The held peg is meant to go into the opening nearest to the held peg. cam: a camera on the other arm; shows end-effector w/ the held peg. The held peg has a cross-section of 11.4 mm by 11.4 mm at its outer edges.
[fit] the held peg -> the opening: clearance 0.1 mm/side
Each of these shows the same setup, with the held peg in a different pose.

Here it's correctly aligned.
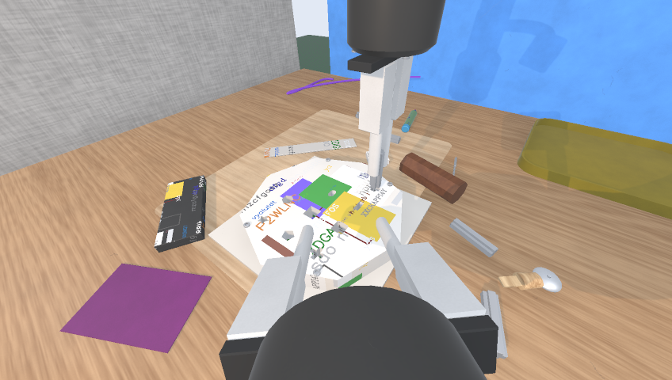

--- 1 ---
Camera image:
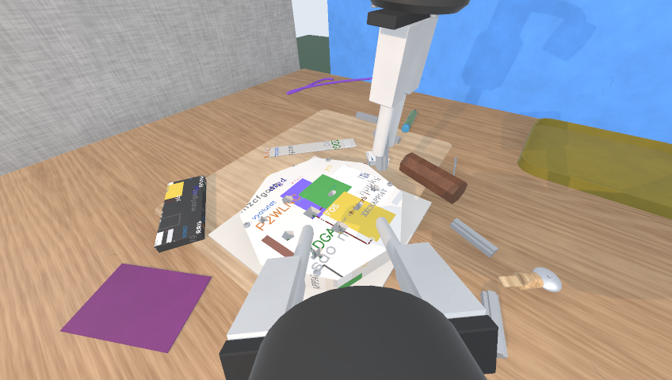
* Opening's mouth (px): (374, 187)
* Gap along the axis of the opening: 28.0 mm

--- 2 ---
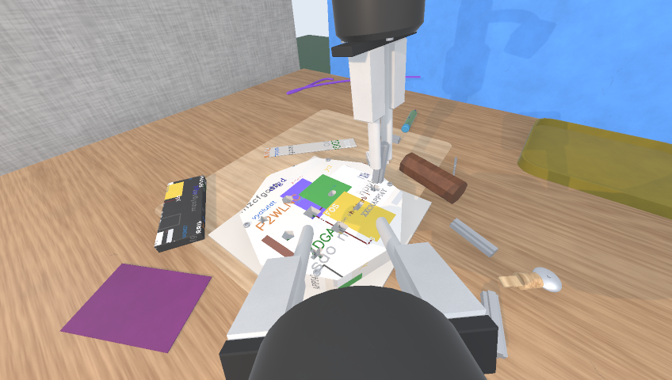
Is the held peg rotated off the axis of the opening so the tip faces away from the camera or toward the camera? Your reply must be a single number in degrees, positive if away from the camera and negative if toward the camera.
-4
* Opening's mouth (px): (374, 187)
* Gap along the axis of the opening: 10.7 mm

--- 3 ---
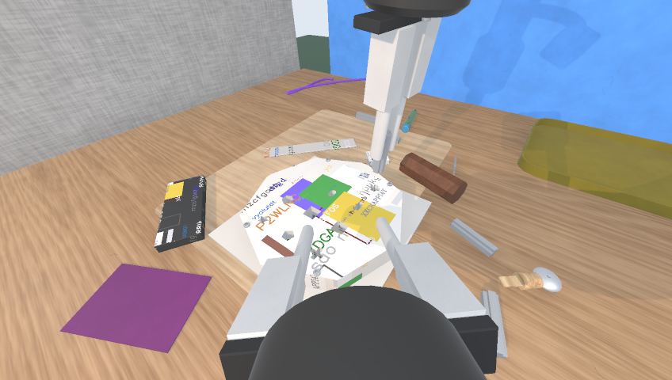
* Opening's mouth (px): (374, 187)
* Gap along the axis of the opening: 29.0 mm
